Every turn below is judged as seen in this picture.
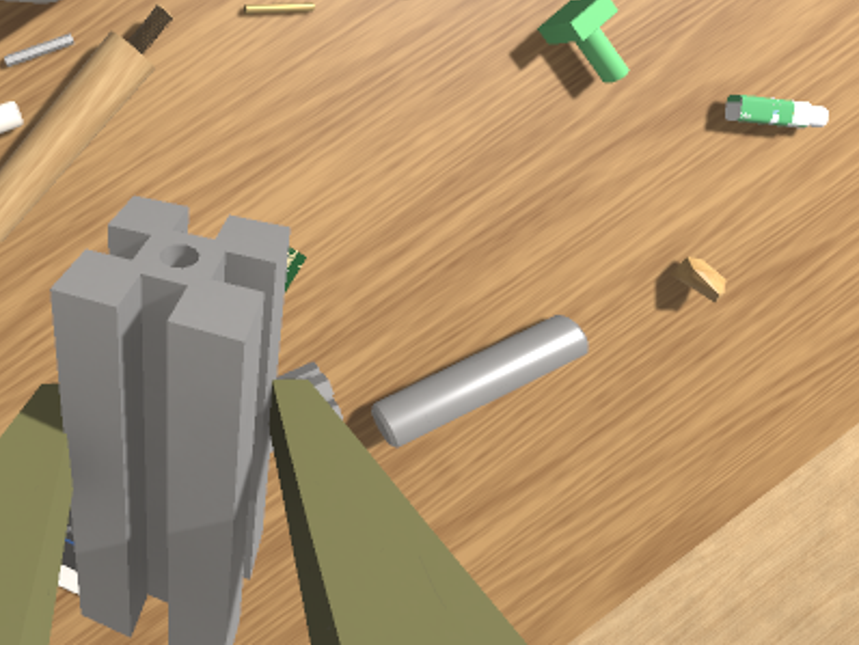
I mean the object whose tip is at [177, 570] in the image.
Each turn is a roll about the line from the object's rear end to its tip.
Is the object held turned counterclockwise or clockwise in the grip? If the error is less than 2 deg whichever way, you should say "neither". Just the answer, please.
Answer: Clockwise

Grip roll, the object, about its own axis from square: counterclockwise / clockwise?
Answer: Clockwise
